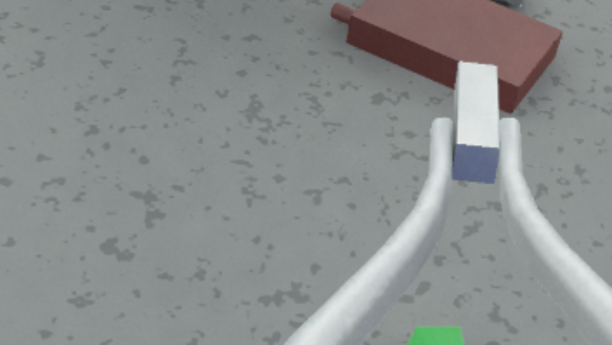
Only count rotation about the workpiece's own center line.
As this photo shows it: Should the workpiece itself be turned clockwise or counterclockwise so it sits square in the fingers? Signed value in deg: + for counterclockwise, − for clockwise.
7

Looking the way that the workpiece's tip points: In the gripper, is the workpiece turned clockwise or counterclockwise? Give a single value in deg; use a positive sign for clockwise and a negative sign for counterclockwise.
7
